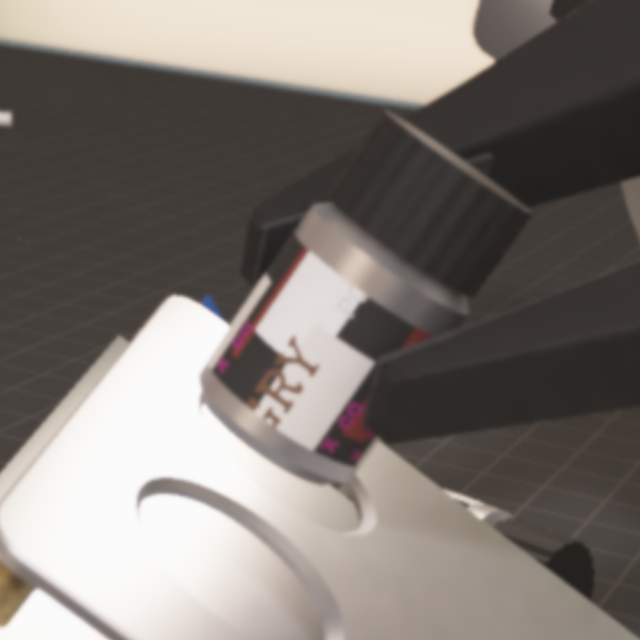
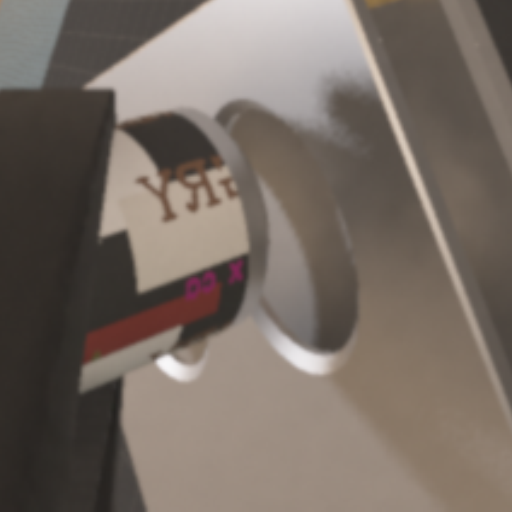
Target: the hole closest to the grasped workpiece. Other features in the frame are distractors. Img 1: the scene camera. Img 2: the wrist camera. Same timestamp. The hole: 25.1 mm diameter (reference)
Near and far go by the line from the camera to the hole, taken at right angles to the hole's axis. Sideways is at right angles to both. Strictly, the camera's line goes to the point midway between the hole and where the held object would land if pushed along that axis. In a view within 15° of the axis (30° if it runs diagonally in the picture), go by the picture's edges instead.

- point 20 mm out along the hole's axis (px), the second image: [98, 310]
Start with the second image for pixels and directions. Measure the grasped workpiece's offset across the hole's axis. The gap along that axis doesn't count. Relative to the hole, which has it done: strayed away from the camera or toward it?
away
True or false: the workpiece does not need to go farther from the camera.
True
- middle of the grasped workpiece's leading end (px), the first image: [266, 439]
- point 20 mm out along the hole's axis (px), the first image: [384, 338]
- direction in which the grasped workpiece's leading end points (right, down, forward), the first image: [-0.57, 0.80, 0.18]
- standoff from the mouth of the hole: 2.6 mm
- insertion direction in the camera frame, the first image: [-0.60, 0.74, 0.31]
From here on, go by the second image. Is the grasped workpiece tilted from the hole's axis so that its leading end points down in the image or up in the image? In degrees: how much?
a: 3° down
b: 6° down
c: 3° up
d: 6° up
a
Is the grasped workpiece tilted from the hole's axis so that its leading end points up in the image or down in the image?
down
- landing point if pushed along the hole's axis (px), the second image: [234, 201]
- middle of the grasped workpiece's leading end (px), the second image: [214, 210]
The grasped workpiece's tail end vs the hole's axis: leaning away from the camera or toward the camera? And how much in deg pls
toward, 8°
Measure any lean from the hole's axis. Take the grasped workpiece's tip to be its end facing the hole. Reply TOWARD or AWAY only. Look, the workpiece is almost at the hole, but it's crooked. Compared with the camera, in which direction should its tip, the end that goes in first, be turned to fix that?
TOWARD
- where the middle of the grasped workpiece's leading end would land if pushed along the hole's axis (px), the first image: [253, 454]
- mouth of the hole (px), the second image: [274, 233]
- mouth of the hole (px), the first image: [288, 457]
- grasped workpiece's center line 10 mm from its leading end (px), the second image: [135, 237]
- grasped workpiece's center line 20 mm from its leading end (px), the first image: [359, 305]
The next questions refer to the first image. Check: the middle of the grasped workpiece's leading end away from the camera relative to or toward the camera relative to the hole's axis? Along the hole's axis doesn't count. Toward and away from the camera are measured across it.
toward
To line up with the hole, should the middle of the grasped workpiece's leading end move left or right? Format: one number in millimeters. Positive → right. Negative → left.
3.6
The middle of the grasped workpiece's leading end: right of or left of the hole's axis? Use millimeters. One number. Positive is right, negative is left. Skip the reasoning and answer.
-3.6
